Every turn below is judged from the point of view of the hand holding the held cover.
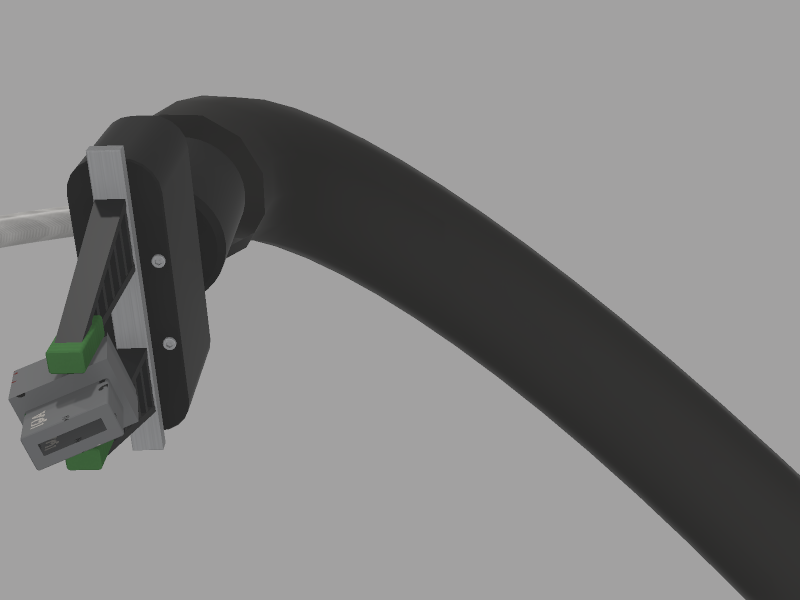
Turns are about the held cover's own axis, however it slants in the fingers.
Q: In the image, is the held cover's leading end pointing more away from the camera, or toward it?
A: toward
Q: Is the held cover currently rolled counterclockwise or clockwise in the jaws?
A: clockwise
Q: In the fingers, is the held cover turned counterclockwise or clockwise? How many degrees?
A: clockwise, 16.4°
